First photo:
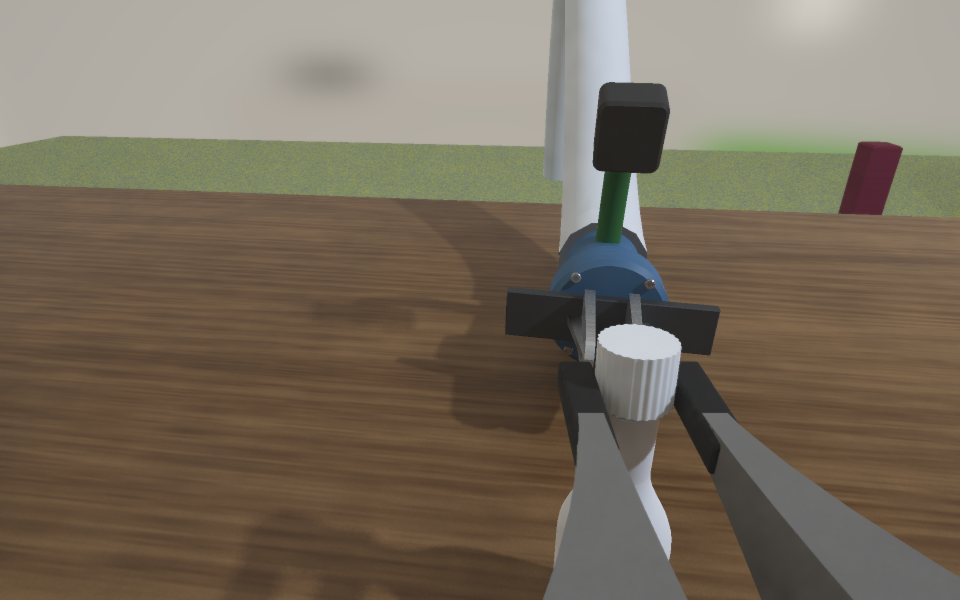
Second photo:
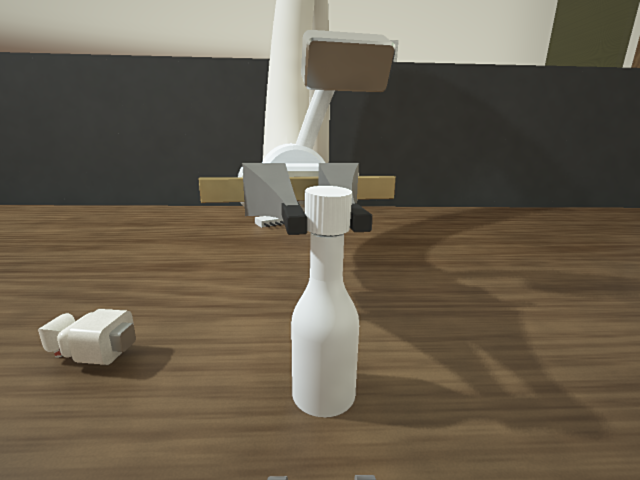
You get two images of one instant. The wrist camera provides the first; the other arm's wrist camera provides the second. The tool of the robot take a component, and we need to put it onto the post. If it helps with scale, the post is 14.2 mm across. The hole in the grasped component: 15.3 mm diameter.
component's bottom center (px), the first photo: x=632, y=398
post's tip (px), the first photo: x=631, y=404
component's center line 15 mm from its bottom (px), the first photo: x=638, y=343
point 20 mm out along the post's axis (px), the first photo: x=641, y=332
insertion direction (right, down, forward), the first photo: [0.00, 0.90, 0.43]
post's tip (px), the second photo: x=327, y=232
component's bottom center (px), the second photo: x=327, y=227
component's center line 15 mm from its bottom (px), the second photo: x=328, y=192
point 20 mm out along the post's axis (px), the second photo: x=328, y=184
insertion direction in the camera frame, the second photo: [-0.01, 0.95, 0.31]
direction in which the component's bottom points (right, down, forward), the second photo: [-0.04, 0.93, 0.36]
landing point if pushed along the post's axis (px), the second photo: x=326, y=231
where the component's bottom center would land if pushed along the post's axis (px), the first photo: x=631, y=404
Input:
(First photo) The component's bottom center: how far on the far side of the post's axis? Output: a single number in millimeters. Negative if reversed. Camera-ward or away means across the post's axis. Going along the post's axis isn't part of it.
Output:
-0.2
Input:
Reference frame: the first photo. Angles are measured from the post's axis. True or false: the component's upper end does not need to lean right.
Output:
false
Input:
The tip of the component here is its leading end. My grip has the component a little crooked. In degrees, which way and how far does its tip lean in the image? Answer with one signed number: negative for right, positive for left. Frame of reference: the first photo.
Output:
-2°
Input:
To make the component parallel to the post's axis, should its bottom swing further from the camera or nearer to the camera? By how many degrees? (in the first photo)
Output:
further, 3 deg
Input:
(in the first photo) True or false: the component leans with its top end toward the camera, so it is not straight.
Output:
False
